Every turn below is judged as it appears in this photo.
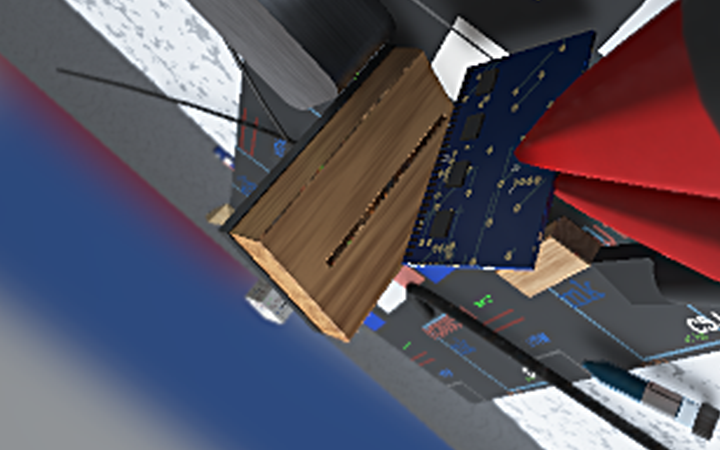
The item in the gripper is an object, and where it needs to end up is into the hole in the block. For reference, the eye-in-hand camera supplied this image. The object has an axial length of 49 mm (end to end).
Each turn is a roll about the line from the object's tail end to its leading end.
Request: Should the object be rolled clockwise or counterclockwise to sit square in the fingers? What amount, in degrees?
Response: Clockwise, 19.2 degrees
